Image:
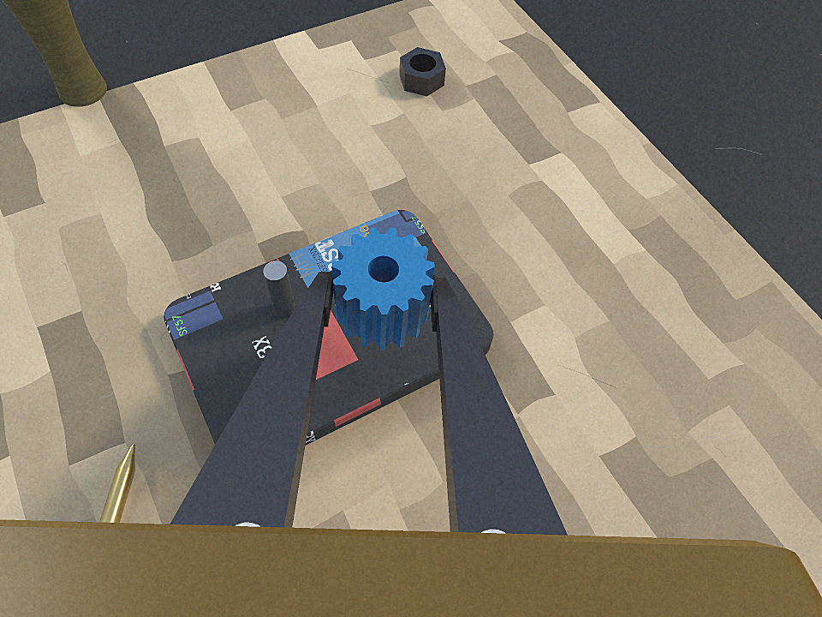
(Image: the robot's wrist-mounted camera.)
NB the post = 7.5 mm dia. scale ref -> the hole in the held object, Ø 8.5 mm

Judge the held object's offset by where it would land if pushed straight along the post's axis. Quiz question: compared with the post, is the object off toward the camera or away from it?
Toward it

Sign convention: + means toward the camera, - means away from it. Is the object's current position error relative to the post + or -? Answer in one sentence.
The error is +.

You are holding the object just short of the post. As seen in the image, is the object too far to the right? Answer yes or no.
Yes

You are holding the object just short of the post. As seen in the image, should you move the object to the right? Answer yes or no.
No

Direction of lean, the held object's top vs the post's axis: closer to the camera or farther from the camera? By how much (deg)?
closer, 1 degree
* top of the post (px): [275, 270]
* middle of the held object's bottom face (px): [381, 308]
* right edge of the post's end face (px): [286, 269]
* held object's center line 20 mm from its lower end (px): [383, 272]
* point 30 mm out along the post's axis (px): [259, 212]
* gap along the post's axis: 6.9 mm
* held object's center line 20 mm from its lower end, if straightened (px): [381, 272]
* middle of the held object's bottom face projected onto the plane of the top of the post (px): [381, 319]
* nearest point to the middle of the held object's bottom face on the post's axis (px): [271, 258]
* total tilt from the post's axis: 1 degree
